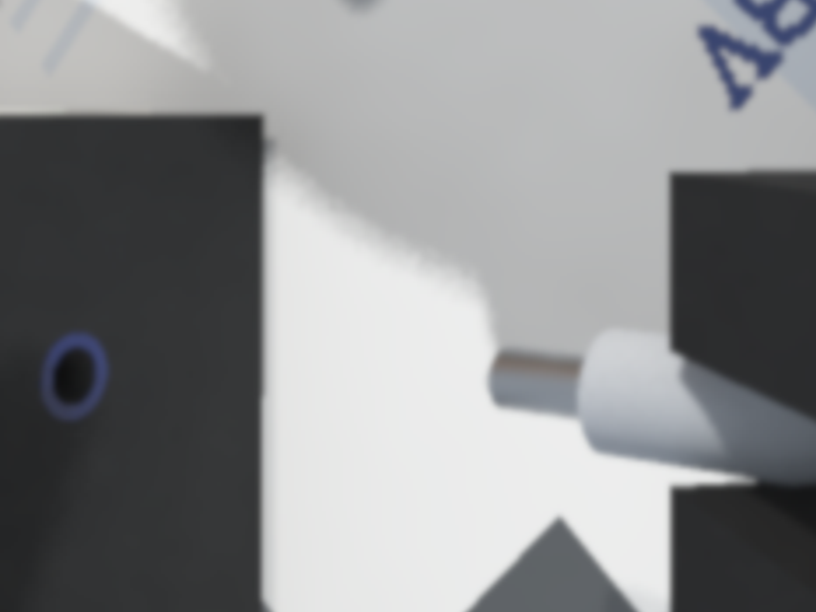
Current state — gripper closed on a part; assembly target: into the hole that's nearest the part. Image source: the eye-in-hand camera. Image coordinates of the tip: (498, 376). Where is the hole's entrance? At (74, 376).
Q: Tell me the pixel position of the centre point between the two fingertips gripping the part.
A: (774, 407)
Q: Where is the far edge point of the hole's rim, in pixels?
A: (96, 378)
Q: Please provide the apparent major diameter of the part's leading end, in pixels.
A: 45 px
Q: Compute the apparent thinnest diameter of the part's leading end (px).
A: 24 px
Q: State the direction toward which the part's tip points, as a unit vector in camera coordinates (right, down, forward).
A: [-0.82, 0.00, 0.57]
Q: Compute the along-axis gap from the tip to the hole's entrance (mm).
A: 42.2 mm
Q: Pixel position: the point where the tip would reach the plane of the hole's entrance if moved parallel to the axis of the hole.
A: (139, 334)
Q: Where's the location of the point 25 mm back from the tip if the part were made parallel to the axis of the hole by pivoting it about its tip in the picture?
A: (776, 409)
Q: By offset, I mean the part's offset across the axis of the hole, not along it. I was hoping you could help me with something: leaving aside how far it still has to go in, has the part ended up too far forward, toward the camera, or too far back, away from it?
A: back
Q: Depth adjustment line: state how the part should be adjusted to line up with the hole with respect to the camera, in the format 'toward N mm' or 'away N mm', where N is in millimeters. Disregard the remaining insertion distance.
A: toward 7.7 mm
